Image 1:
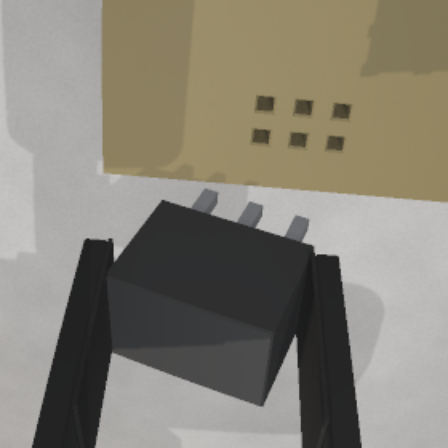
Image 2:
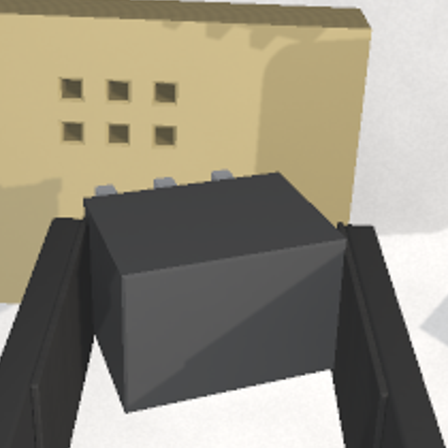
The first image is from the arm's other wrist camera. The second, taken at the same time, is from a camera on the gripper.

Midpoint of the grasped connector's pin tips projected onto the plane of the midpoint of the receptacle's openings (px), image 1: (254, 120)
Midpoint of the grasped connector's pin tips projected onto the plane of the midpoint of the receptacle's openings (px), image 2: (175, 116)
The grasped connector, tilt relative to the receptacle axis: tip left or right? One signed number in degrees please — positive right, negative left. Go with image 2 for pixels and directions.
-19
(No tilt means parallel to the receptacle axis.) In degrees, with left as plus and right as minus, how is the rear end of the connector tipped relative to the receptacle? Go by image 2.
-19°
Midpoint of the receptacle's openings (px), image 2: (117, 113)
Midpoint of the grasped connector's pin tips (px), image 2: (162, 212)
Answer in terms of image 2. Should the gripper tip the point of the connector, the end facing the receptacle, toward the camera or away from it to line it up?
Toward the camera
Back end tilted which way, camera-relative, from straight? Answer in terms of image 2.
Toward the camera.
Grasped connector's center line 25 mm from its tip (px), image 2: (227, 310)
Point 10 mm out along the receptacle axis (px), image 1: (304, 151)
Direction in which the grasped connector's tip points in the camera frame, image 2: [-0.33, -0.37, 0.87]
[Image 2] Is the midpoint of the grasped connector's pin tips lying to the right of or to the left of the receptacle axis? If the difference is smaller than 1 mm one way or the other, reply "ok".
Right
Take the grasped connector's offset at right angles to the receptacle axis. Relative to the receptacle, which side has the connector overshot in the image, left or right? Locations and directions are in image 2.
Right
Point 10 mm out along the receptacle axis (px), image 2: (111, 136)
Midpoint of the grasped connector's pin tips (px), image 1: (253, 227)
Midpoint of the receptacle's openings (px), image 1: (301, 125)
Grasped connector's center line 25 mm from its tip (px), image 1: (194, 329)
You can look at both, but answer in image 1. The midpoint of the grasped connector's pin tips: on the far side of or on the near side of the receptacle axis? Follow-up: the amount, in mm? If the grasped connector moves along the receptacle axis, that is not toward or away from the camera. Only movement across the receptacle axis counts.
Near side, 1.8 mm
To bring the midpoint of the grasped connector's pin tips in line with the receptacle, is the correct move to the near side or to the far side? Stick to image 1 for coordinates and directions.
Far side
